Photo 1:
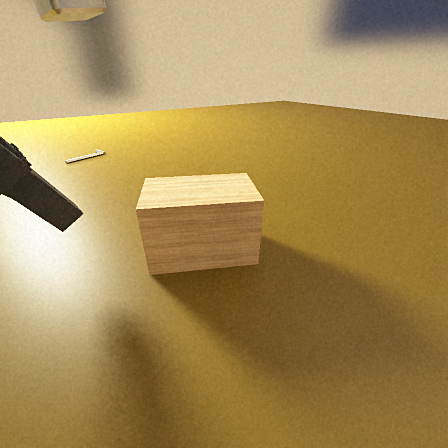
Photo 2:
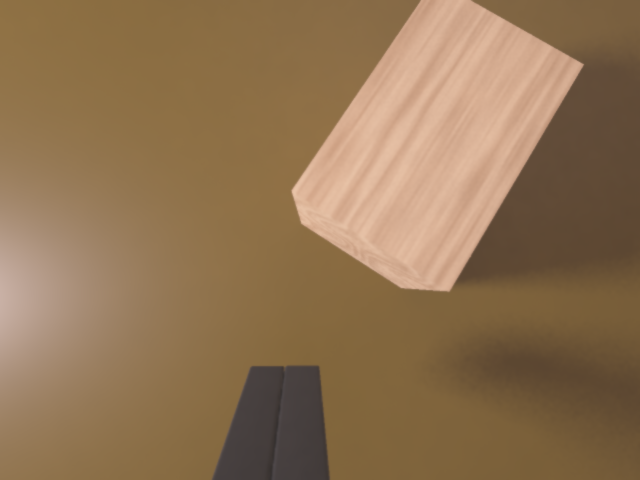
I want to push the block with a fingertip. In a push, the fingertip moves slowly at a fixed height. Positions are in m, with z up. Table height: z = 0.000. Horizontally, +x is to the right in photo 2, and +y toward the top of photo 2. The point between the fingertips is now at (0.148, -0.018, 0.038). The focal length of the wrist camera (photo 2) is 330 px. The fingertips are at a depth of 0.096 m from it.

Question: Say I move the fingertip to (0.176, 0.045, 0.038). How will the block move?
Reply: It slides, and turns clockwise by about 5° (seen from above).

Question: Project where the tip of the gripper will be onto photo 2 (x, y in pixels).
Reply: (375, 177)

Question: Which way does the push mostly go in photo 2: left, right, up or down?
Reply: up

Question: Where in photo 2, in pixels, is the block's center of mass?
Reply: (415, 159)
